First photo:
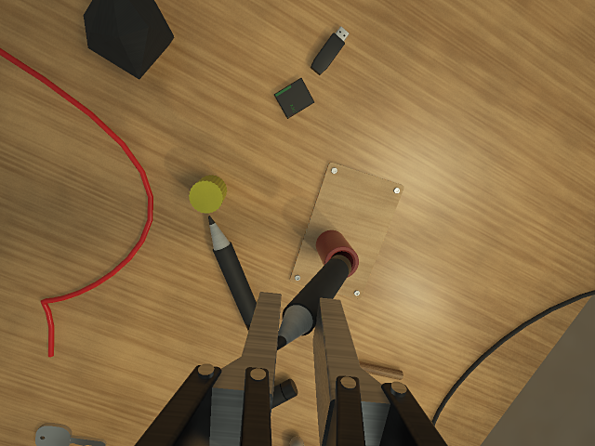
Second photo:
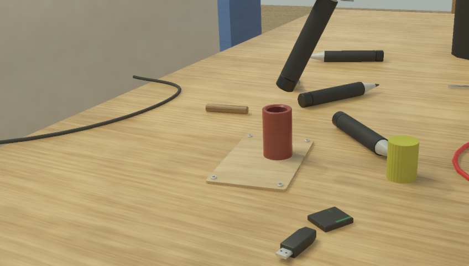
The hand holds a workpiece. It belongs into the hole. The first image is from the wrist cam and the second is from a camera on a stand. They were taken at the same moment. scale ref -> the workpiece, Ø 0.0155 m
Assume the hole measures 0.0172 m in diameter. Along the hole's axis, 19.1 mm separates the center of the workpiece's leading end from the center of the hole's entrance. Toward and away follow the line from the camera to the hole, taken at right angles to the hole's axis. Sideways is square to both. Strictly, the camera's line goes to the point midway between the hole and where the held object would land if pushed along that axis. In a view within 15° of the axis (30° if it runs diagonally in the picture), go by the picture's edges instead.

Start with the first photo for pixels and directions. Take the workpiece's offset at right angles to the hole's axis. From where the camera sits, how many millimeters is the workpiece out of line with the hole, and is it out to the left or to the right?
2.1 mm, to the left
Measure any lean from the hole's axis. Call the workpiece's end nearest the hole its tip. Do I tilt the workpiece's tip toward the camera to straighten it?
Yes.
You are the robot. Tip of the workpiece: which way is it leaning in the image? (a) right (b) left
a
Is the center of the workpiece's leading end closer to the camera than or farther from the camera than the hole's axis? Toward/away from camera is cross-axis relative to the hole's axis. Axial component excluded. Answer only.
Closer
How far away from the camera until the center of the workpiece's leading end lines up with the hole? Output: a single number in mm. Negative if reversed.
7.9
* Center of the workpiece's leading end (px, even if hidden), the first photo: [340, 266]
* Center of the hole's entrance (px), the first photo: [341, 263]
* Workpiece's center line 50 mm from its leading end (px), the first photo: [317, 295]
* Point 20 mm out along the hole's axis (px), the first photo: [348, 274]
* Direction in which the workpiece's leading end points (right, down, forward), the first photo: [0.35, -0.18, 0.92]
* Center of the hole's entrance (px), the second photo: [277, 108]
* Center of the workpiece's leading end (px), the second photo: [284, 88]
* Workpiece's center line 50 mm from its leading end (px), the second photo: [311, 32]
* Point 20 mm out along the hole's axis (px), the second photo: [276, 85]
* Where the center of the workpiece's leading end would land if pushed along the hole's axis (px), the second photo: [284, 110]
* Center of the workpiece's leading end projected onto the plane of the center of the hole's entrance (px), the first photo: [334, 255]
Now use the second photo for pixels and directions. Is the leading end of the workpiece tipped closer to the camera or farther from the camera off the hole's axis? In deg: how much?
Farther, 2.8°
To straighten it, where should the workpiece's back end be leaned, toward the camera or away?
It should be leaned away from the camera.
